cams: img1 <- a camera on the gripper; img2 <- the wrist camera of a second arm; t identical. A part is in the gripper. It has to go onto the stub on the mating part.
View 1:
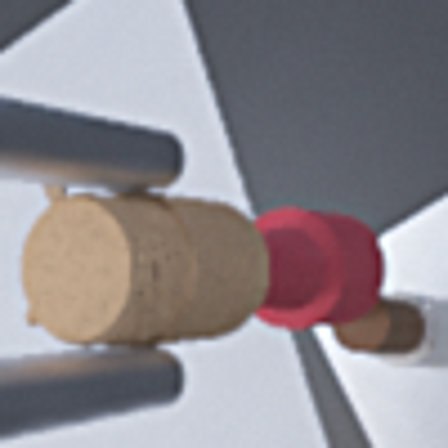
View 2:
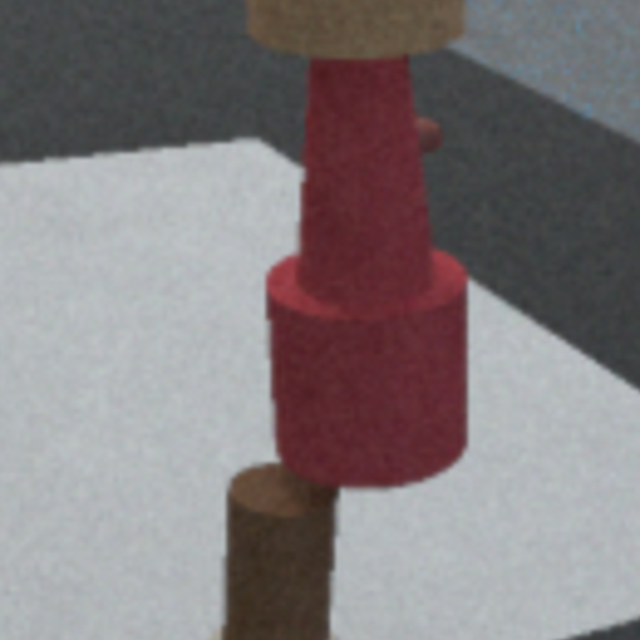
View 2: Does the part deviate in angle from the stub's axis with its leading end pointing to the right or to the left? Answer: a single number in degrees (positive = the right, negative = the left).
6
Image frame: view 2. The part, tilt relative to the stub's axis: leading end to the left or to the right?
Right
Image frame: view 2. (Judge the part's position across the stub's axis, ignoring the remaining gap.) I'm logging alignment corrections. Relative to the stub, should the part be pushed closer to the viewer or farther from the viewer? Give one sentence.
It should be pushed closer to the viewer.
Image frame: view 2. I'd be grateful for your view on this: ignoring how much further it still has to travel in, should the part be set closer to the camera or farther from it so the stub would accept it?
closer
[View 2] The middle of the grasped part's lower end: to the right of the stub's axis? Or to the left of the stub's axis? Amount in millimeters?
Right, 10.8 mm
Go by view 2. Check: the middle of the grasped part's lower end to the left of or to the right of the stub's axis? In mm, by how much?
Right, 10.8 mm
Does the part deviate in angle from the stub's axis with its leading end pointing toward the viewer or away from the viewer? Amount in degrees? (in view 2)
Away, 1°
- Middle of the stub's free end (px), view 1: (358, 323)
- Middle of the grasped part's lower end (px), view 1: (334, 269)
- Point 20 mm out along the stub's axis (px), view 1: (320, 317)
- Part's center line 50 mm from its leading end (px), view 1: (218, 269)
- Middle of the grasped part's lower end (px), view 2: (371, 443)
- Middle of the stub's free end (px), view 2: (283, 488)
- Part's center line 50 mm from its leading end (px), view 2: (359, 62)
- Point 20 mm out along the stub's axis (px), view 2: (291, 344)
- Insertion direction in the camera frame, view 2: [-0.10, 0.87, 0.48]
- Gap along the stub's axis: 4.0 mm
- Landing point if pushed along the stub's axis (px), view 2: (369, 471)
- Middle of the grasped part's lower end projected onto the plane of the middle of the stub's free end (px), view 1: (341, 271)
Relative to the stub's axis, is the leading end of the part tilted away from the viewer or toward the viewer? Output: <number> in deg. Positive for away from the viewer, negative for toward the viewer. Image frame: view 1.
1
